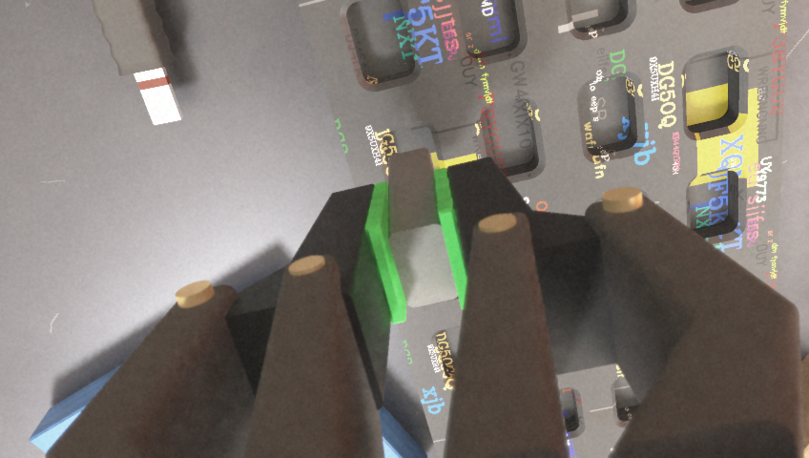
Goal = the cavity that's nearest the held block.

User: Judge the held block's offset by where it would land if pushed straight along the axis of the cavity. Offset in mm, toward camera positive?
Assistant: 0.6 mm
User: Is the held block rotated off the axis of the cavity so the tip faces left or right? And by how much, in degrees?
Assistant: 0°
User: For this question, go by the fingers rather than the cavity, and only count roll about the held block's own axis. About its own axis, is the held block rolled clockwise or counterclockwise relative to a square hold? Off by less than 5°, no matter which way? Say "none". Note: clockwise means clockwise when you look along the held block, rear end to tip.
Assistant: none
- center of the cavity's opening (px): (412, 165)
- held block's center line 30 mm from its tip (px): (422, 251)
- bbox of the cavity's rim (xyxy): [378, 124, 445, 204]
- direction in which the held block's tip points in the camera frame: [-0.03, -0.46, 0.89]
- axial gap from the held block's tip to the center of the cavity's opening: 11.7 mm
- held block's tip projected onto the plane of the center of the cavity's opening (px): (414, 162)
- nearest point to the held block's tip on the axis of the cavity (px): (414, 185)
